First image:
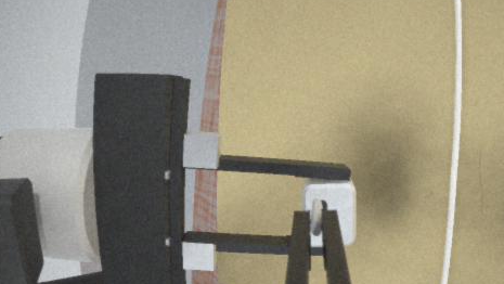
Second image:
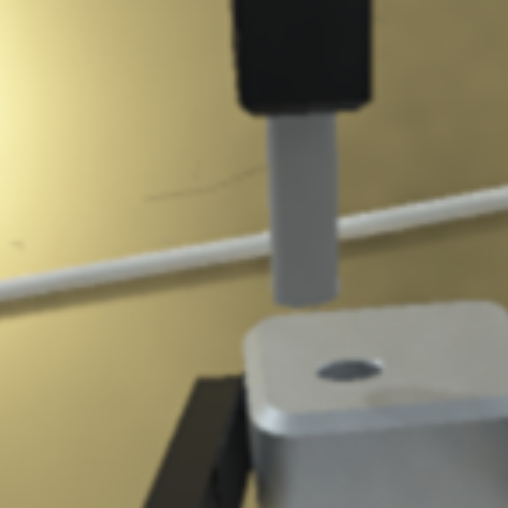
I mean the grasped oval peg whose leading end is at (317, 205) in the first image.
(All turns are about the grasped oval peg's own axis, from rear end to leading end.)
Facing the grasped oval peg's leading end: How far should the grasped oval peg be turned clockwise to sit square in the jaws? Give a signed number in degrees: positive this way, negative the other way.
-8.2
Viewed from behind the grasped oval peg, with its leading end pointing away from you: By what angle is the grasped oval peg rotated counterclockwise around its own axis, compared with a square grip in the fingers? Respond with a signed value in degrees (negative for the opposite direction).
8.2
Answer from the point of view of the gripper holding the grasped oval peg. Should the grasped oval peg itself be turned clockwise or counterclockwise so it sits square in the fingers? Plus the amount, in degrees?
clockwise, 8.2°
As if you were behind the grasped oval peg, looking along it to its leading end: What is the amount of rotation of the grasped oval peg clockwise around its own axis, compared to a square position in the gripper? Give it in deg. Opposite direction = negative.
-8.2
